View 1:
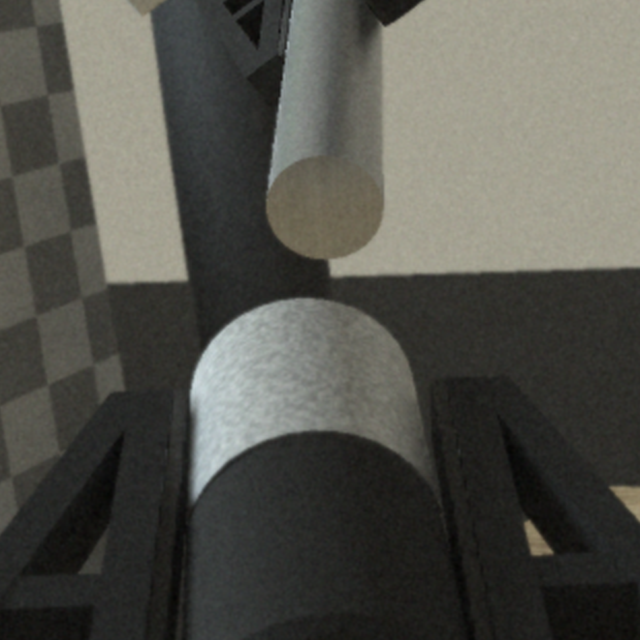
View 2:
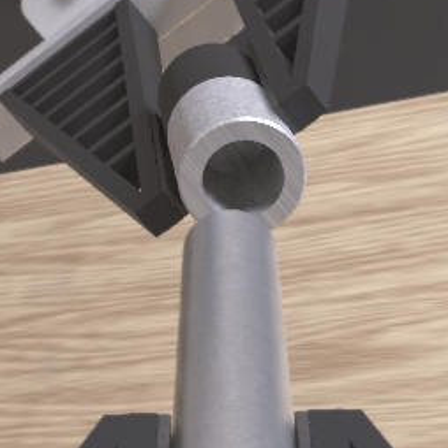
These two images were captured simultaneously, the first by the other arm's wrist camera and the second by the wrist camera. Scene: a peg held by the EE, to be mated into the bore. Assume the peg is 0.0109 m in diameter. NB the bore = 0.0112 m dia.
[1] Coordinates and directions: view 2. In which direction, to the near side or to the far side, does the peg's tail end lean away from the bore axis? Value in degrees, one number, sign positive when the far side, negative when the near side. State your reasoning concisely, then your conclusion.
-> If it were straight, the peg would be seen about 25° from end-on
It's seen about 23° from end-on
Its tail end leans 25 - 23 = 2° to the near side, so its tip points to the far side
=> -2
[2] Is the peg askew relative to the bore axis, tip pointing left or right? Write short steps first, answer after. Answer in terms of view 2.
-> Tip at [229, 253]
30 mm back along its center line: [232, 377]
If it were straight, that would be at [267, 377]
The difference has a component of 33.7 px left
At about 10.48 px/mm, that's 33.7 / 10.48 = 3.2 mm
Its tail end leans asin(3.2 / 30) = 6° that way, so its tip points right
=> Right
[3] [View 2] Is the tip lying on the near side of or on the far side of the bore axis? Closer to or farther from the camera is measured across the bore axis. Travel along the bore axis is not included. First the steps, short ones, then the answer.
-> View 2: tip at [229, 253], bore at [243, 179]
View 1: tip at [324, 208], bore at [302, 396]
Let g be the gap along the axis, d the offset away from view 2's camera, and s the offset to the right in view 2
s ≈ -4.5 mm
In view 2 it looks 7.4 mm out along the axis: 0.37 g + 0.93 d + 0.03 s = 7.4
In view 1 it looks 16.8 mm out along the axis: 0.5 g - 0.82 d - 0.26 s = 16.8
Solving: g = 27.0 mm, d = -2.6 mm
=> Near side
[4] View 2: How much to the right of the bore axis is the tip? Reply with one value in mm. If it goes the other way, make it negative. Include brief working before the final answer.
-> Tip at [229, 253], bore at [243, 179]
Gap along the axis ≈ 26.9 mm
Pushed straight in, it lands at [205, 173]
Its miss has a component of 34.0 px left
Scale that way ≈ 7.5 px/mm
Offset = 34.0 / 7.5 = 4.5 mm
=> -4.5
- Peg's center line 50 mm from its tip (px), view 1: [337, 12]
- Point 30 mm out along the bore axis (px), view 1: [288, 235]
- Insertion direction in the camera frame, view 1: [0.06, 0.36, -0.93]
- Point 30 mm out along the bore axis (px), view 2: [277, 270]
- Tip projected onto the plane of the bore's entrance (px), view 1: [344, 348]
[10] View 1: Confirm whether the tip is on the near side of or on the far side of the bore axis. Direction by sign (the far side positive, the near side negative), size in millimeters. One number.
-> -3.7
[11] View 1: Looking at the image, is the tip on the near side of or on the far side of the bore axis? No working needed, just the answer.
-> Near side
